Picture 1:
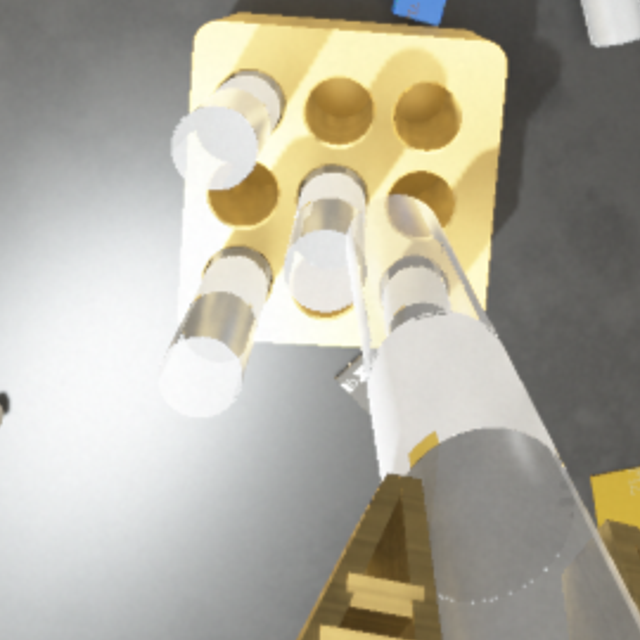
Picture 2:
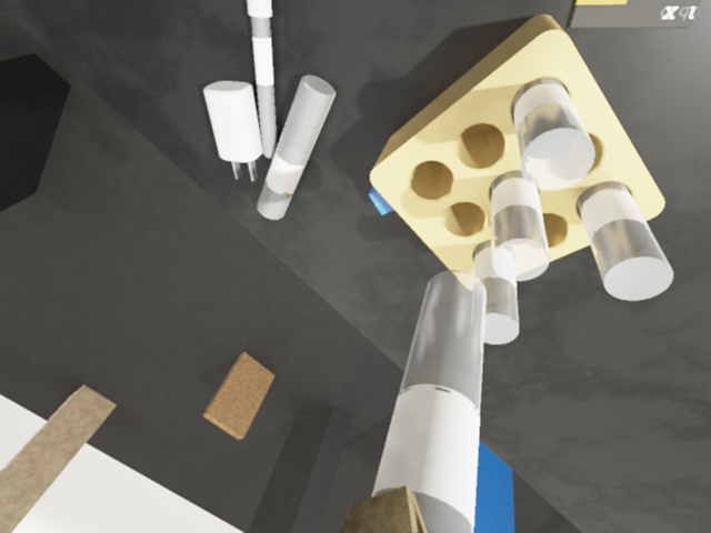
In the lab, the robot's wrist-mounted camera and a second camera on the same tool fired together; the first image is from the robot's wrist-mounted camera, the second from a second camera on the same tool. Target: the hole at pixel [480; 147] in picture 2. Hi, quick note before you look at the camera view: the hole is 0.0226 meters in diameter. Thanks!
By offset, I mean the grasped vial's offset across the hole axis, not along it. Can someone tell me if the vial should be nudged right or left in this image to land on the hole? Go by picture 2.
It should be nudged right.
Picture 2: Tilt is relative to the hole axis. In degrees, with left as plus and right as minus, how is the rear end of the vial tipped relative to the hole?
+2°
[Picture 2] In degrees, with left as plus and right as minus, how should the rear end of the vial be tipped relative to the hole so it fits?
-2°
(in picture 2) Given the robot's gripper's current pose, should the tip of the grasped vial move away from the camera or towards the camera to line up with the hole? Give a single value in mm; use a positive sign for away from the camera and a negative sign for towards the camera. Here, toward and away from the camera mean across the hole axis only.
-22.3
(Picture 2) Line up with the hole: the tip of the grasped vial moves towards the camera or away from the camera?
towards
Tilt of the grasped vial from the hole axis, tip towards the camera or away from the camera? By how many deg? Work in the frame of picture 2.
5° away
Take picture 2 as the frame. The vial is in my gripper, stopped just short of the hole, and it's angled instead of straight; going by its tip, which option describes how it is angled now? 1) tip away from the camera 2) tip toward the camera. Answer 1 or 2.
1
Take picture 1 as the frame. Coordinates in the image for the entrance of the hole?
(421, 205)
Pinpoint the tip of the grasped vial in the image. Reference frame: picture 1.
(393, 239)
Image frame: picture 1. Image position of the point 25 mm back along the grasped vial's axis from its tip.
(411, 295)
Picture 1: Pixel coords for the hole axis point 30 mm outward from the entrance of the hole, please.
(430, 239)
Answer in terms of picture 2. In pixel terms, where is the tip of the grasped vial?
(455, 292)
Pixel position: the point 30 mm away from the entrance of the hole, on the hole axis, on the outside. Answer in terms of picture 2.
(478, 176)
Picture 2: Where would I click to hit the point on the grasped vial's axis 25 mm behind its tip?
(448, 341)
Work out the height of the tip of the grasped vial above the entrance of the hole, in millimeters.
78.2
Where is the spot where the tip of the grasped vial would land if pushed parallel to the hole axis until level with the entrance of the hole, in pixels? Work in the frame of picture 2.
(466, 190)
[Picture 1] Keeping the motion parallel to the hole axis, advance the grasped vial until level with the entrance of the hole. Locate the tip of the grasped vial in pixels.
(381, 150)
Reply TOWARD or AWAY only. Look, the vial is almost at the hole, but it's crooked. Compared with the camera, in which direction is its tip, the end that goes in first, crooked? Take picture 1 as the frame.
TOWARD
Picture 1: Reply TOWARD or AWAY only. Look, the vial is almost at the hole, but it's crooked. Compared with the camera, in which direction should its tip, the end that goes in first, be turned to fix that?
AWAY
